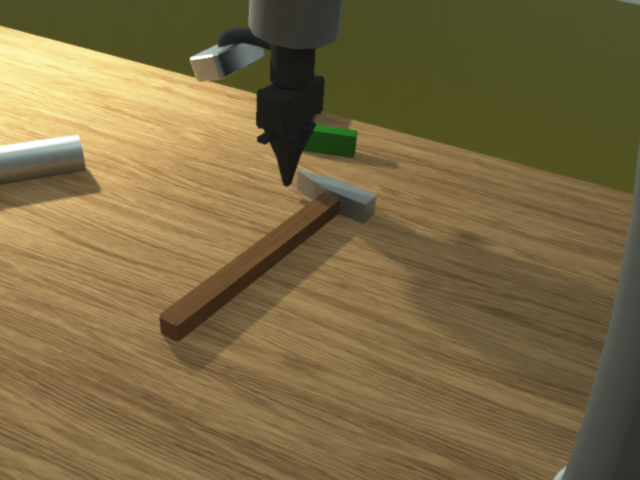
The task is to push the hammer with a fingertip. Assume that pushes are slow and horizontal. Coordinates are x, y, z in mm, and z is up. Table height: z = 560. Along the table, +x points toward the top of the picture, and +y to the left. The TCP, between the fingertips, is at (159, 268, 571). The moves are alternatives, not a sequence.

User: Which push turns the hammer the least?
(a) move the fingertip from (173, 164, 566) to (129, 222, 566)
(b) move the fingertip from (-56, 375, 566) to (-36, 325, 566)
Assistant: (a)

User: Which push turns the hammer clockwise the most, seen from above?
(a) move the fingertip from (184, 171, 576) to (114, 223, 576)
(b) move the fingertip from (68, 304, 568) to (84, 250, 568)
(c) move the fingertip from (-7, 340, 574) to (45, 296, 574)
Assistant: (a)

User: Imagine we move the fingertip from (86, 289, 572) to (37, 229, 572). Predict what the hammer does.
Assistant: It slides, and turns counterclockwise by about 35° (seen from above).

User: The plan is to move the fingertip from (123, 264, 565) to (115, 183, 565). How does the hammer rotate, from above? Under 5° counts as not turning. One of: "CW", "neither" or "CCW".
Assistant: CCW

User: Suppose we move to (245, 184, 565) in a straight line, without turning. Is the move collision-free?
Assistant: No.

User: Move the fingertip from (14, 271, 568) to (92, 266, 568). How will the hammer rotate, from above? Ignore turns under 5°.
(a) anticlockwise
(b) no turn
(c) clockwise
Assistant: c

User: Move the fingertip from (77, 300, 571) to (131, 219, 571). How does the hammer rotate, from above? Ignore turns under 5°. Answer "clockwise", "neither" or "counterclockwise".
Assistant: counterclockwise

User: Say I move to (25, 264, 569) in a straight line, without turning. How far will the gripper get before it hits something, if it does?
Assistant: About 63 mm
